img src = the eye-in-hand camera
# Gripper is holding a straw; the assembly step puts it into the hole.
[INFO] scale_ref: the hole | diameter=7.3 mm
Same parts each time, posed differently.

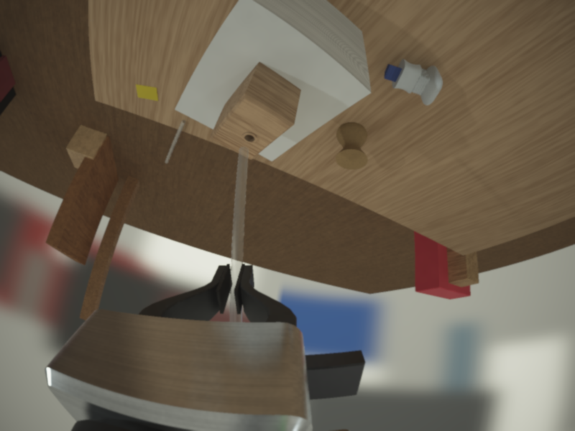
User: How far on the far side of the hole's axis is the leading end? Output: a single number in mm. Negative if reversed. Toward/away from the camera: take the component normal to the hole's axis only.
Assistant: -2.5
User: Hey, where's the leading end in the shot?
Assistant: [243, 149]
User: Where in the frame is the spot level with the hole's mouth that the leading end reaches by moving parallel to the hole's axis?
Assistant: [248, 135]

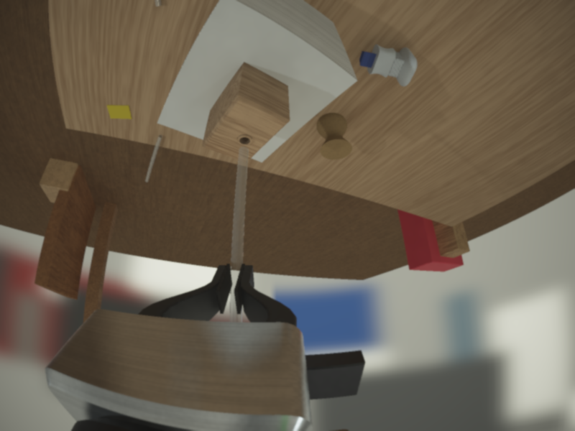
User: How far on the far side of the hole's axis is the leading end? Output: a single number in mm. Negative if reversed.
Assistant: 0.0
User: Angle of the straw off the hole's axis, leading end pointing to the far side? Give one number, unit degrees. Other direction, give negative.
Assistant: 0
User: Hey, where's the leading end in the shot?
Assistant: [243, 149]
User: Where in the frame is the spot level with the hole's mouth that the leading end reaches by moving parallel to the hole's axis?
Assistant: [244, 140]

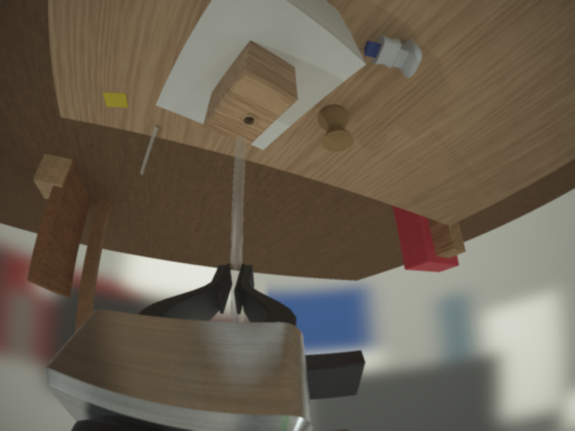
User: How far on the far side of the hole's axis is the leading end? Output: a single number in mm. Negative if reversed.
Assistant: 4.3
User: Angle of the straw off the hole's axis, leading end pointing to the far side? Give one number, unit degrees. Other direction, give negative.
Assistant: -8
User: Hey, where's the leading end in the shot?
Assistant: [241, 139]
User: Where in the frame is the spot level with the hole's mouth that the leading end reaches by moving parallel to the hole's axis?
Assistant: [242, 124]

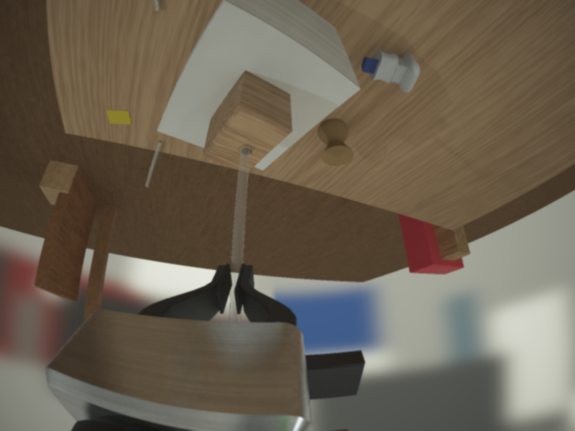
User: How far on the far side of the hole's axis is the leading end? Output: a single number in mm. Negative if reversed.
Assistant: -1.3
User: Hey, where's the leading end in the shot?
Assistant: [245, 150]
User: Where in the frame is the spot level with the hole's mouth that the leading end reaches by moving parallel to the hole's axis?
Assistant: [245, 150]

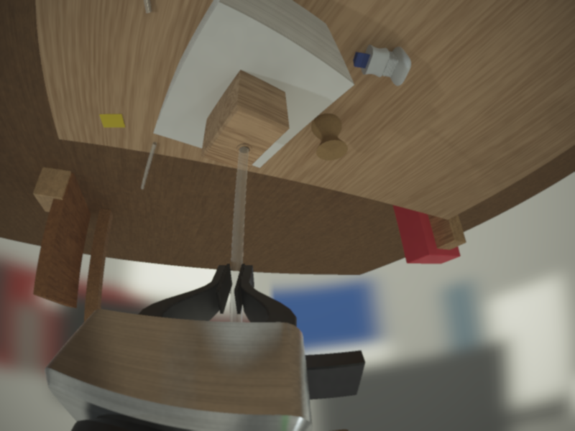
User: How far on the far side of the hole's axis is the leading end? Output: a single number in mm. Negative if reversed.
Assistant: -3.0
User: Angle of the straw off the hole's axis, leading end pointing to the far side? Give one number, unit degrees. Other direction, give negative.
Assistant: 0
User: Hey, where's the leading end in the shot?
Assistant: [243, 149]
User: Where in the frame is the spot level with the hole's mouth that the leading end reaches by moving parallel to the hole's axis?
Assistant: [244, 146]

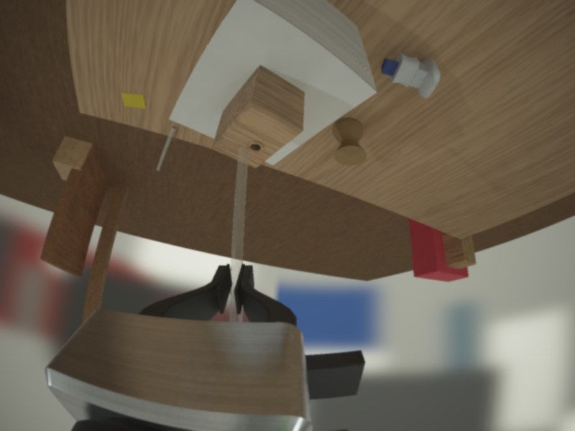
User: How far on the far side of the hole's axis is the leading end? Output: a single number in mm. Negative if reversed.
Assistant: 2.0
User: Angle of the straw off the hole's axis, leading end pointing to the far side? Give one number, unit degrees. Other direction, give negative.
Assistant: 3
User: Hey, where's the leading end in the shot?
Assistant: [243, 149]
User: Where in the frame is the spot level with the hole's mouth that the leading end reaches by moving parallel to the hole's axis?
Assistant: [244, 147]
